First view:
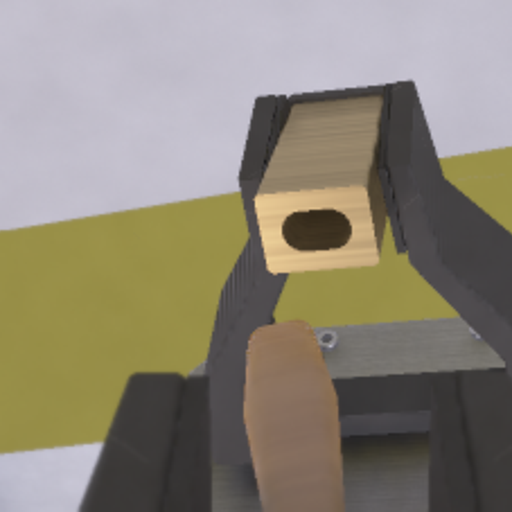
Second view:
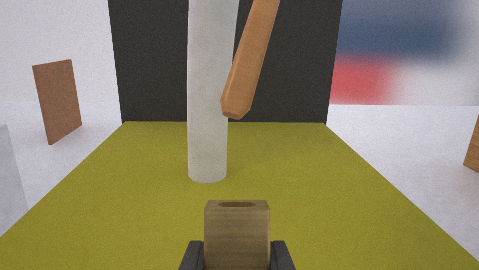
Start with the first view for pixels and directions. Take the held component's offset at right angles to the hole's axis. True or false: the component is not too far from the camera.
False

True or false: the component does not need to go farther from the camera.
True

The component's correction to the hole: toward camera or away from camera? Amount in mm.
Toward camera, 3 mm.

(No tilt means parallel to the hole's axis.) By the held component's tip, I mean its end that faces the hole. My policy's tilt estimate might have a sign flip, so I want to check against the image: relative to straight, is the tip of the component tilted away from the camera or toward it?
The tip is tilted away from the camera.

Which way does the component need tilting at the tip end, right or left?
Right

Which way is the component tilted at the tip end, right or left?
Left
